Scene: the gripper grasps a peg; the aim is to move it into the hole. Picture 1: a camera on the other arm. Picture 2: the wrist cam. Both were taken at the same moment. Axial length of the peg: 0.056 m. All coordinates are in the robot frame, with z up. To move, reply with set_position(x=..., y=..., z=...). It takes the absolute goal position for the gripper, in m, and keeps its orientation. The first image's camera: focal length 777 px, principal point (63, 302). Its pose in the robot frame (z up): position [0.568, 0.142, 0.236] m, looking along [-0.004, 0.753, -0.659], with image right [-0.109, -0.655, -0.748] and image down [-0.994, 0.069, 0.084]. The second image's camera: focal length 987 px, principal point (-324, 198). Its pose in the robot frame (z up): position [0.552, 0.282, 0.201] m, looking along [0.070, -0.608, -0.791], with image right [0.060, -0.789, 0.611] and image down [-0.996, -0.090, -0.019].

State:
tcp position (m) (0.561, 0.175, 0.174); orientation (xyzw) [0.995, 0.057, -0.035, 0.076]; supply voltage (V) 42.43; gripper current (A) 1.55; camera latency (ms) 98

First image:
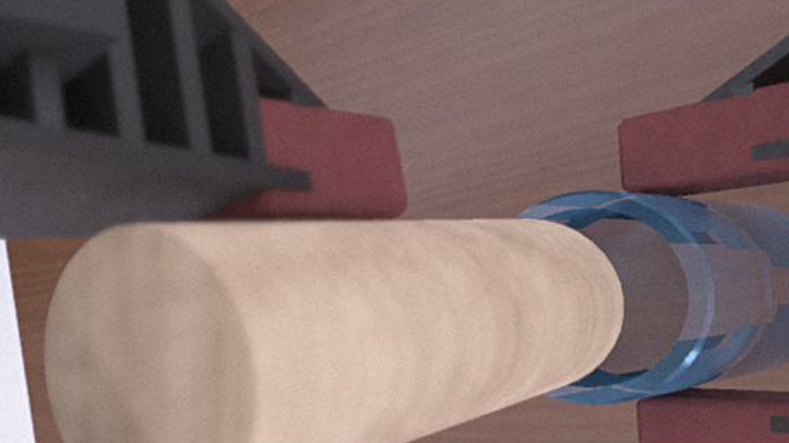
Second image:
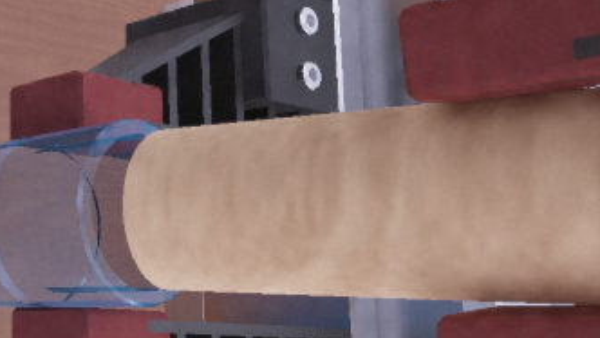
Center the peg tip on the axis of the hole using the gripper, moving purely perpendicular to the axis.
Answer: set_position(x=0.561, y=0.172, z=0.174)
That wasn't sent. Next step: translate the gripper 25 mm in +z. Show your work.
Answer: Now at (0.561, 0.175, 0.174)
Move by (0.000, 0.000, 0.025)
x: 0.561 + 0.000 = 0.561
y: 0.175 + 0.000 = 0.175
z: 0.174 + 0.025 = 0.199
Final answer: set_position(x=0.561, y=0.175, z=0.199)
